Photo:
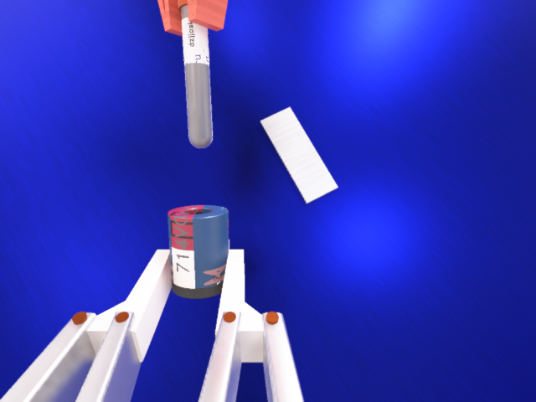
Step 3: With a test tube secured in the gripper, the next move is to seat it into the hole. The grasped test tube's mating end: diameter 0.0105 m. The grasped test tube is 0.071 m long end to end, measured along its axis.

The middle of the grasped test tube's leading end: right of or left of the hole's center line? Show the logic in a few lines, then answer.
Tip at [201, 148], hole at [198, 210]
Gap along the axis ≈ 29.2 mm
Pushed straight in, it lands at [203, 211]
Its miss has a component of 5.2 px right
Scale that way ≈ 2.18 px/mm
Offset = 5.2 / 2.18 = 2.4 mm
So: right
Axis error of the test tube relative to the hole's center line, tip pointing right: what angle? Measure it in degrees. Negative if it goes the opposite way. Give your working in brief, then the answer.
Tip at [201, 148]
50 mm back along its center line: [195, 28]
If it were straight, that would be at [197, 27]
The difference has a component of 2.1 px left
At about 2.44 px/mm, that's 2.1 / 2.44 = 0.9 mm
Its back end leans asin(0.9 / 50) = 1° that way, so its tip points right
So: +1
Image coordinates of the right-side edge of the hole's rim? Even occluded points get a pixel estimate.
[212, 210]
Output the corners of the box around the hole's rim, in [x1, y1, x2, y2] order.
[184, 208, 212, 213]
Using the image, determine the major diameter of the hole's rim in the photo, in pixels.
28 px
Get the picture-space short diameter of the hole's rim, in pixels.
6 px
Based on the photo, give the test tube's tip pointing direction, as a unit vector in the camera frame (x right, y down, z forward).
[0.02, 0.99, 0.16]
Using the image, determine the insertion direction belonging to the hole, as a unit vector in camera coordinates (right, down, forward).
[0.00, 0.98, 0.18]
